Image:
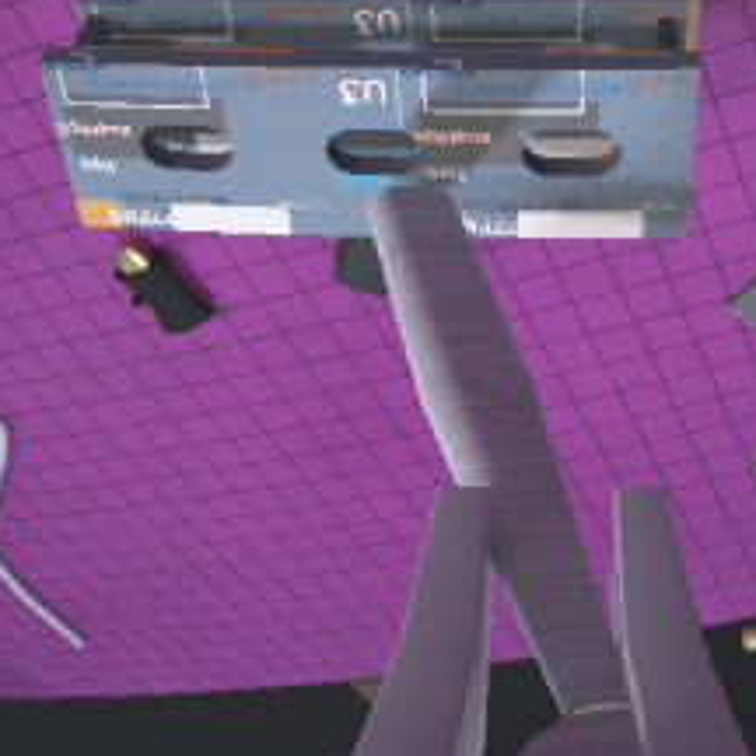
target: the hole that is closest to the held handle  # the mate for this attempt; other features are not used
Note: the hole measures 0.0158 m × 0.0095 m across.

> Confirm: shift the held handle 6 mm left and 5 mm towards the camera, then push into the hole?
Not yet. Tilt the held handle's rear end 12 degrees left and 17 degrees away from the camera, pivoting on its leading end. Twist it 10 degrees counterclockwise, as seen from its rear end. Then make that move, and push it straight in.

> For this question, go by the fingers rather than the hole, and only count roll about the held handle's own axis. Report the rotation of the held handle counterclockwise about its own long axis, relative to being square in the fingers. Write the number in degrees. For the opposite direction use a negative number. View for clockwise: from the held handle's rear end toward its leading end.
-8
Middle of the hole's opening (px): (374, 152)
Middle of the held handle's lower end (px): (408, 198)
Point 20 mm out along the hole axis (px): (360, 239)
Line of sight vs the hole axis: 40 degrees
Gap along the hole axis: 4 mm
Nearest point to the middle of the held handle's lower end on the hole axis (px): (371, 171)
